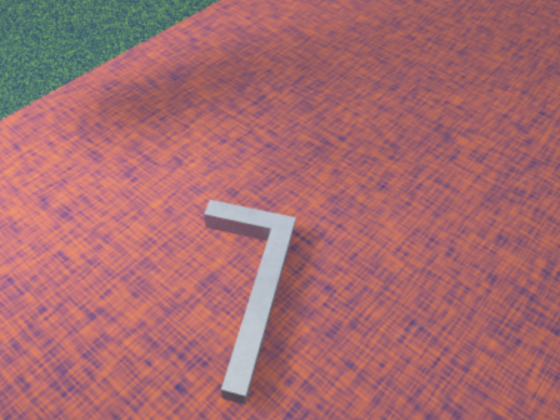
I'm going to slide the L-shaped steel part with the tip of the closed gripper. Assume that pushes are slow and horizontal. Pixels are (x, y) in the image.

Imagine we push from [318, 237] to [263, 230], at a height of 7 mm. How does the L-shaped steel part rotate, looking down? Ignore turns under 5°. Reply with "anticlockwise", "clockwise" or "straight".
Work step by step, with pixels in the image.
In the image, it goes mostly left.
The center of mass is at [255, 276].
The push's line passes above the center of mass.
Pushing left, above the center of mass, turns it counterclockwise.
Answer: anticlockwise
